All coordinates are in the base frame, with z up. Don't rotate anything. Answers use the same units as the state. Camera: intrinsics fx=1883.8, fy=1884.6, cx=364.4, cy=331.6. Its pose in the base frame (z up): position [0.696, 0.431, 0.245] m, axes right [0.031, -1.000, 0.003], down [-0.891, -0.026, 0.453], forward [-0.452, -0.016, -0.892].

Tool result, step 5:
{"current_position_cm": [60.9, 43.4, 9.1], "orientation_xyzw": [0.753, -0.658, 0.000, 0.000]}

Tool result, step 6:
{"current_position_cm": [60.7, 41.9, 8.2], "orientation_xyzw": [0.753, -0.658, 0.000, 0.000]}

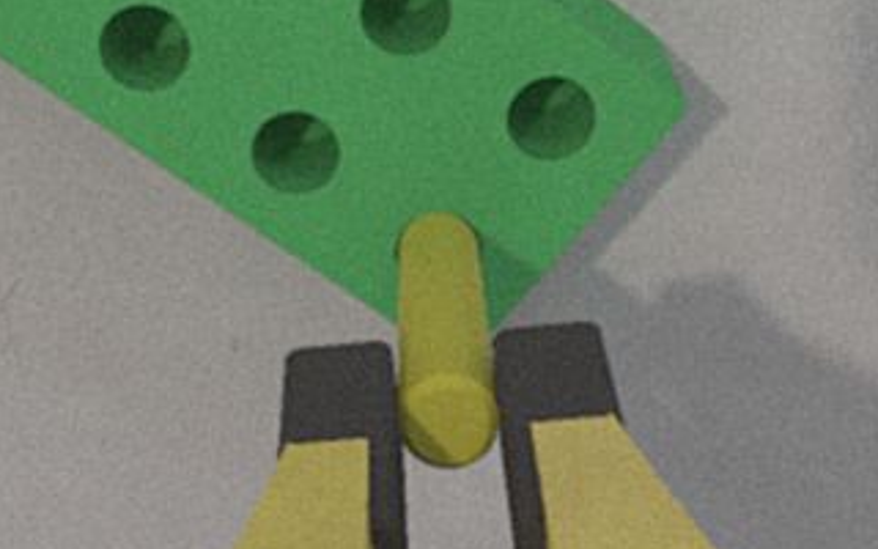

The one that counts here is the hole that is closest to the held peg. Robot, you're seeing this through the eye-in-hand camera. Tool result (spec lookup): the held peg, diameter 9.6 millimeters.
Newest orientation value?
[0.753, -0.658, 0.000, 0.000]

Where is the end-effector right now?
[60.7, 41.9, 8.2]

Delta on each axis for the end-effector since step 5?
[-0.2, -1.5, -0.9]

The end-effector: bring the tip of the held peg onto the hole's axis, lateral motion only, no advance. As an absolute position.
[60.6, 41.9, 8.2]
